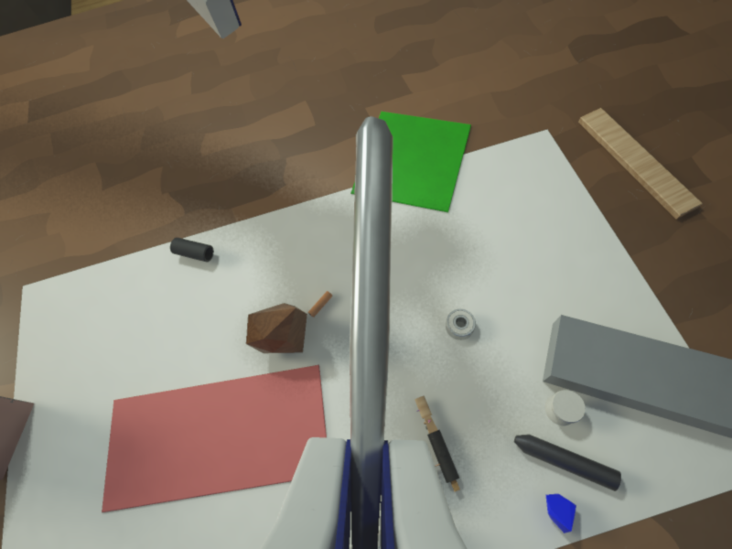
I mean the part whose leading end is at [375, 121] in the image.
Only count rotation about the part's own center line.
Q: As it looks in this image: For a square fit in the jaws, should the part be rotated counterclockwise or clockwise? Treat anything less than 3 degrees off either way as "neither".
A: Counterclockwise
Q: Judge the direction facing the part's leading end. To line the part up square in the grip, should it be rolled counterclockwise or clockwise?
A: Clockwise
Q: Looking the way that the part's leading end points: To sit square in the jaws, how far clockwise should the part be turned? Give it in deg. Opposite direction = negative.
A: -27
